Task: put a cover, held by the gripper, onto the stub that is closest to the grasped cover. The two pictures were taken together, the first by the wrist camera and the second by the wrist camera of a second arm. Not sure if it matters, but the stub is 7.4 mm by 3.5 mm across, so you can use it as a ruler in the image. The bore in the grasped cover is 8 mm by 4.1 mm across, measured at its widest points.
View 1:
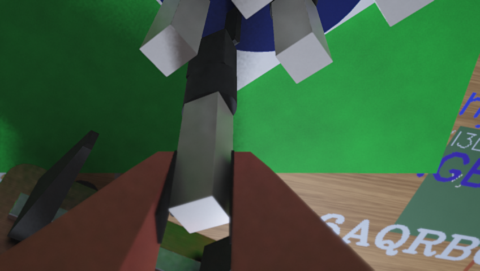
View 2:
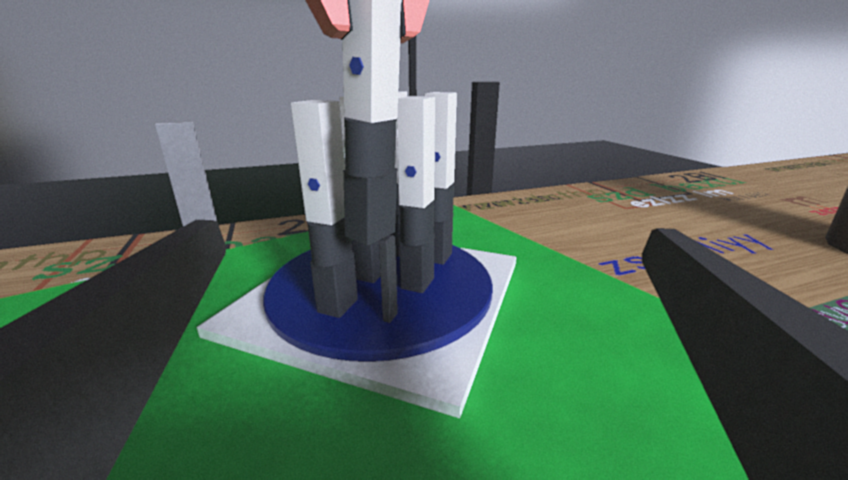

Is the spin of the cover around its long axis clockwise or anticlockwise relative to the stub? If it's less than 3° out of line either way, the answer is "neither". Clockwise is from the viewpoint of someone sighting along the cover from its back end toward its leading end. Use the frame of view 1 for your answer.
Clockwise

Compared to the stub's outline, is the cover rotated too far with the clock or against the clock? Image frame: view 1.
with

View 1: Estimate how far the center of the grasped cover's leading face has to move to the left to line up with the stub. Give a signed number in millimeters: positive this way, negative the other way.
-6.4

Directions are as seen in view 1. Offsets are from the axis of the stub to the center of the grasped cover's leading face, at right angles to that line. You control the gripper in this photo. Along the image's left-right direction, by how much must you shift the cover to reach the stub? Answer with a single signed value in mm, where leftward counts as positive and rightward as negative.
-6.4 mm

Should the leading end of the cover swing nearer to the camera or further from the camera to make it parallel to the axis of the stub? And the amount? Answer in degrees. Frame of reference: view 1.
Further, 4°

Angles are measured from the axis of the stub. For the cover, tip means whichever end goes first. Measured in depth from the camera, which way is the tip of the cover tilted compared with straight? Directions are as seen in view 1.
Toward the camera

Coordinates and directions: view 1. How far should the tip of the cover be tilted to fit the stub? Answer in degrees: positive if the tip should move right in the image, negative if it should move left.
+3°

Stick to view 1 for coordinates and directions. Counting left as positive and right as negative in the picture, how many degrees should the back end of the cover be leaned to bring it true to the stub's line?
3°

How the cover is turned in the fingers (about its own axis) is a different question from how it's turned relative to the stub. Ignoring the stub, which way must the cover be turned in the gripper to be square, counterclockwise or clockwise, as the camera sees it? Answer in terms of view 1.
It must be turned clockwise in the gripper.

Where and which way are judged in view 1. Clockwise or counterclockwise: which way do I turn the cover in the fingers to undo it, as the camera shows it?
clockwise
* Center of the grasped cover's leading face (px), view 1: (214,46)
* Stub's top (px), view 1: (230,44)
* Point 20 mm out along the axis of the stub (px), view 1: (228,67)
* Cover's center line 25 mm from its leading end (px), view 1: (211,81)
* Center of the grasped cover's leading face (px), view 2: (370,234)
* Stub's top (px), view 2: (386,237)
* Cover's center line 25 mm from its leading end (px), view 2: (370,168)
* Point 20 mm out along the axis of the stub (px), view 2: (384,186)
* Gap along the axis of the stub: 2.9 mm
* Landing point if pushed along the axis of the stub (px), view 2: (370,241)
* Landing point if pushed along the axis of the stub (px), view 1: (215,43)

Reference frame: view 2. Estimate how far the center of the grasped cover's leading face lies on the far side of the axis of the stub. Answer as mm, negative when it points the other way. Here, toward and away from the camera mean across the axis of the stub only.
-2.3

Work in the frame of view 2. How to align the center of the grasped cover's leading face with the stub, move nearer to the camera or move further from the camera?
Further

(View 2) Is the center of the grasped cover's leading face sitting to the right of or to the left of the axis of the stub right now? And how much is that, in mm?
Left, 6.1 mm

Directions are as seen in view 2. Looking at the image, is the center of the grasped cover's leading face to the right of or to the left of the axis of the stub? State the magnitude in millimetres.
Left, 6.1 mm
